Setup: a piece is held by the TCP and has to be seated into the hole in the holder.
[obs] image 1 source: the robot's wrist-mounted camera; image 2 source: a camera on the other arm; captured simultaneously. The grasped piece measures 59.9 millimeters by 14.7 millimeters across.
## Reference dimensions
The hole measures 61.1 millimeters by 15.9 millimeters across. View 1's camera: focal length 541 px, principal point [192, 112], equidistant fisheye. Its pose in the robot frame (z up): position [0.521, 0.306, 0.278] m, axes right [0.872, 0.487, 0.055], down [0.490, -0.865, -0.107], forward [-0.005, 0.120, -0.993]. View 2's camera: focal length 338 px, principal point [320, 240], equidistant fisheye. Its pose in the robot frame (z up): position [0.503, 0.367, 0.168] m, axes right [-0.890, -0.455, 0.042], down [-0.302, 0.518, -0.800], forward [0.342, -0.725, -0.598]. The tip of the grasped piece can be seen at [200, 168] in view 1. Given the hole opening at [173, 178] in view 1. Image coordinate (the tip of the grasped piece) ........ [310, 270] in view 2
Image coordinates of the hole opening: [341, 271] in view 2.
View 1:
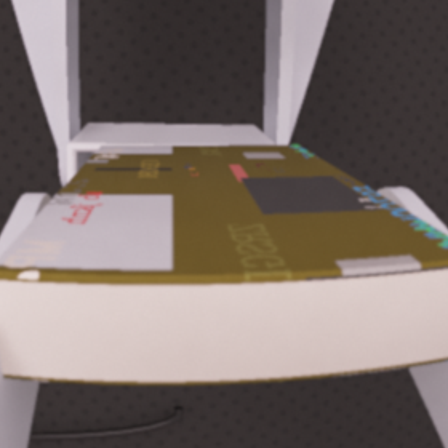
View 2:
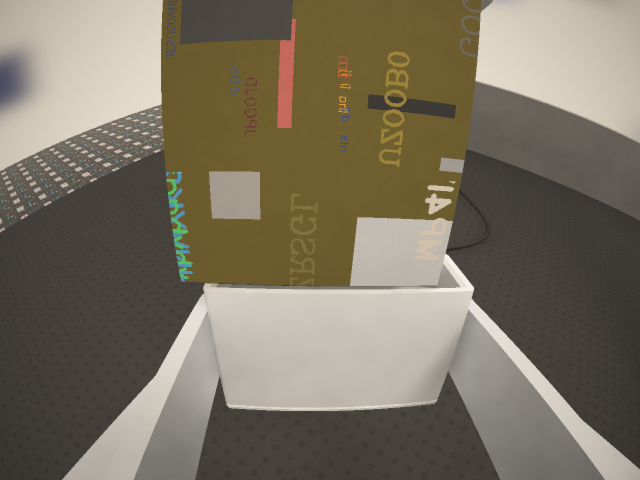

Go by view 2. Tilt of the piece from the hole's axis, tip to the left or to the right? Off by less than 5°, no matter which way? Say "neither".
neither
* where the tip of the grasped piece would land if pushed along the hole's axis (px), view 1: [199, 167]
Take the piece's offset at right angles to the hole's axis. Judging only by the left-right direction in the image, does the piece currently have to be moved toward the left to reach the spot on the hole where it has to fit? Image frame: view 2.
No
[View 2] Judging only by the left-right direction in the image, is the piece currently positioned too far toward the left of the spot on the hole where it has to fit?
Yes
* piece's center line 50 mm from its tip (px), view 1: [212, 210]
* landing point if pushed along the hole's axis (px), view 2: [310, 277]
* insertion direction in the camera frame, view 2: [-0.03, 0.92, 0.40]
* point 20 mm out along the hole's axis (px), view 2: [345, 195]
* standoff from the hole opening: 2.1 mm
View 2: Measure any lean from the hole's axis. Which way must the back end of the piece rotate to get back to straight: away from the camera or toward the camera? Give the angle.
Away from the camera, 2°
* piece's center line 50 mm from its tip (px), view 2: [320, 50]
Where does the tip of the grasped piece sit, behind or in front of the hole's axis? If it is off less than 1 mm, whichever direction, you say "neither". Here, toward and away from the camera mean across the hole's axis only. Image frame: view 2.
in front
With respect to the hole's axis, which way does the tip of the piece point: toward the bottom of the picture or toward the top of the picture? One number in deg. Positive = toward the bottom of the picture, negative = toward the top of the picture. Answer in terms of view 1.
3
